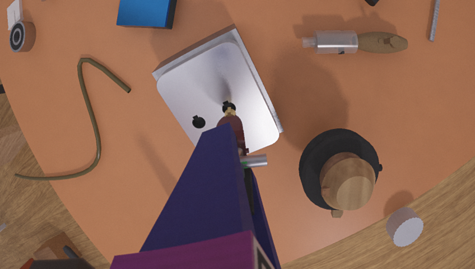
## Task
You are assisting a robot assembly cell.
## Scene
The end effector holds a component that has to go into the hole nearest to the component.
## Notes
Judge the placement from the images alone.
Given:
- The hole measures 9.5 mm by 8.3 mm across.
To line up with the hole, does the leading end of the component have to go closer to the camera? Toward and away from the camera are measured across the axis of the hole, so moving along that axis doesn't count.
Yes

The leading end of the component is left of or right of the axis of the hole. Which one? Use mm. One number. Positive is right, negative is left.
0.9

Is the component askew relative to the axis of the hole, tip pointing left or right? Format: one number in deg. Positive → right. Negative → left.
2

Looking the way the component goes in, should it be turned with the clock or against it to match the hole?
Against it

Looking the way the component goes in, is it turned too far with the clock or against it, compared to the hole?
With it
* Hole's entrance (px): (229, 108)
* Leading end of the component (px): (230, 113)
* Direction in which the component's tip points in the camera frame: [0.00, -0.47, 0.88]
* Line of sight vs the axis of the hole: 25 degrees
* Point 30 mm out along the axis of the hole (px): (229, 132)
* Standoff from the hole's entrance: 4.5 mm
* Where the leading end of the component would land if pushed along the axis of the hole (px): (230, 110)
